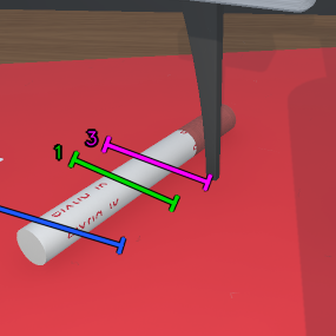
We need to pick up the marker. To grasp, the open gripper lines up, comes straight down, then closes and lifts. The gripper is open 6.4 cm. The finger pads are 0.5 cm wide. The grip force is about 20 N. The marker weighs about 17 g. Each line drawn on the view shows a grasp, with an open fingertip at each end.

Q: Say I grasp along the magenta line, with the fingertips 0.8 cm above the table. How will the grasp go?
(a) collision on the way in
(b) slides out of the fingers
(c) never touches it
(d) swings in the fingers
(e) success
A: e
